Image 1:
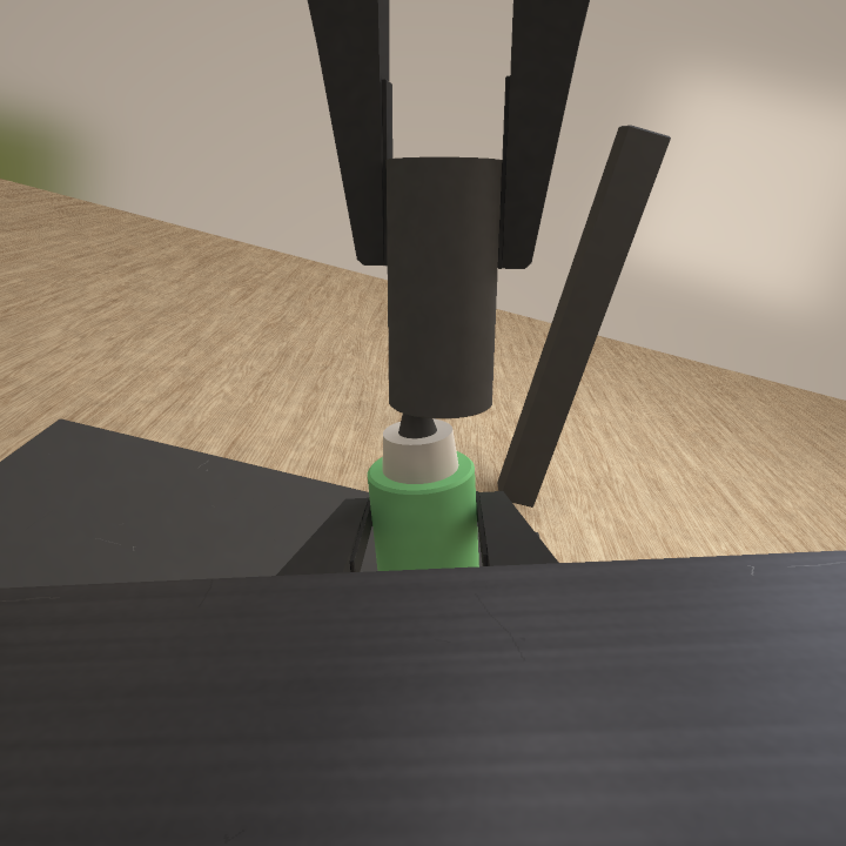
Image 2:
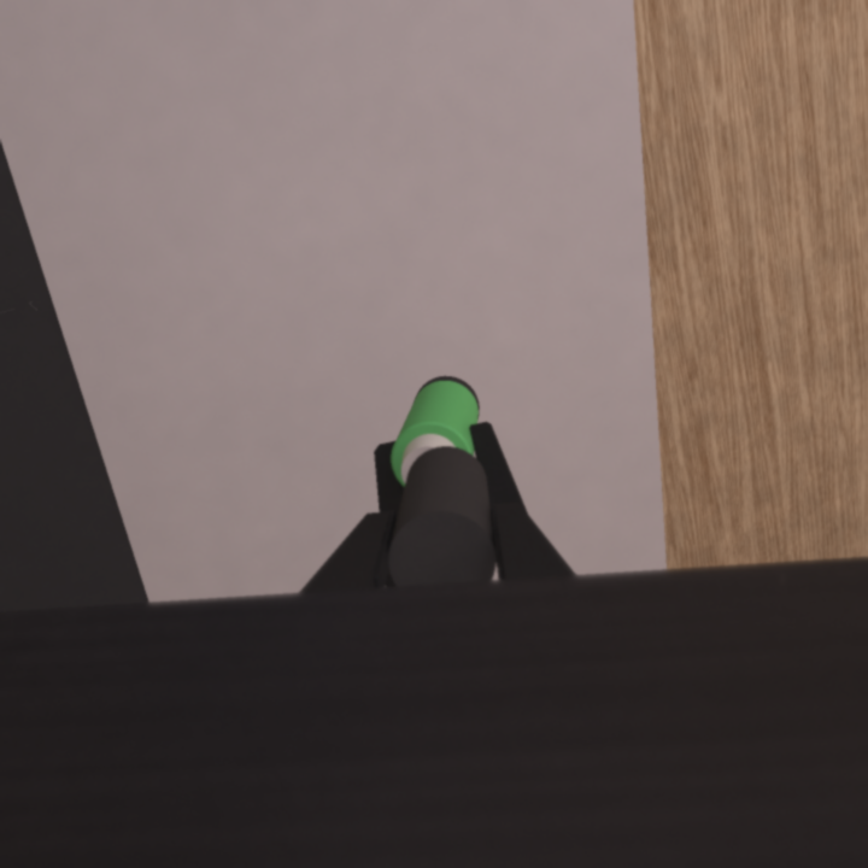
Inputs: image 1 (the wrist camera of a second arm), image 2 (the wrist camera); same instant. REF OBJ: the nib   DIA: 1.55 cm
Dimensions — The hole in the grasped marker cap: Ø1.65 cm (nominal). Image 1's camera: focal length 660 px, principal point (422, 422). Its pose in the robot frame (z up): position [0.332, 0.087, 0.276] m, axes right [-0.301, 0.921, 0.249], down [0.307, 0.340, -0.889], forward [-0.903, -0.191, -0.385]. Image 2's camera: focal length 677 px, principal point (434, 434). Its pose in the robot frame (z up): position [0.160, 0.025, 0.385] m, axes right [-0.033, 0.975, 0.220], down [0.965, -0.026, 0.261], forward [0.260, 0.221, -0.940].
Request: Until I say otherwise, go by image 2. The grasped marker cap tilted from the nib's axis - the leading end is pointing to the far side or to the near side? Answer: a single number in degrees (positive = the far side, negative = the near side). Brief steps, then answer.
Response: If it were straight, the grasped marker cap would be seen about 23° from end-on
It's seen about 19° from end-on
Its tail end leans 23 - 19 = 4° to the near side, so its leading end points to the far side
So: +4

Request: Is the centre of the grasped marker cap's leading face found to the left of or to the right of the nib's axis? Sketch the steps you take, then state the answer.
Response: Leading end at (446, 484), nib at (426, 480)
Gap along the axis ≈ 1.0 mm
Pushed straight on, it lands at (446, 482)
Its miss has a component of 20.8 px right
Scale that way ≈ 4.02 px/mm
Offset = 20.8 / 4.02 = 5.2 mm
So: right
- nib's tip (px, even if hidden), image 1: (415, 406)
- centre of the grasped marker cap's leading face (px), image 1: (440, 403)
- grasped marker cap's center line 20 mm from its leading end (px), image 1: (442, 298)
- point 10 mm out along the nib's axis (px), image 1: (411, 357)
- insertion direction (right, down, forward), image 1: [0.07, 0.93, 0.36]
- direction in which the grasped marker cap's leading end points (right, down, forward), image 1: [-0.01, 0.95, 0.32]
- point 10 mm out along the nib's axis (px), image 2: (421, 496)
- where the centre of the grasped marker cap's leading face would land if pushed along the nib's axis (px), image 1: (440, 407)

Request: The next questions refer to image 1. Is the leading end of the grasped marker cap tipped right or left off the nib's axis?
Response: left
